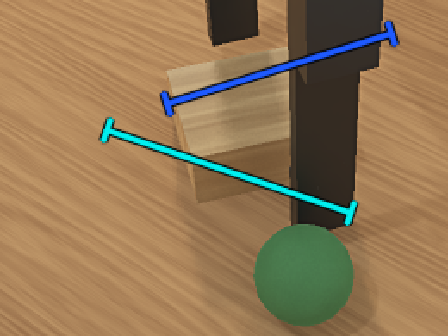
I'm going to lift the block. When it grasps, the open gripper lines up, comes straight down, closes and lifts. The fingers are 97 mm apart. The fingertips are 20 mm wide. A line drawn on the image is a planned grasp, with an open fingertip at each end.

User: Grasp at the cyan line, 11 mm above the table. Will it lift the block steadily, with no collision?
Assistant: No
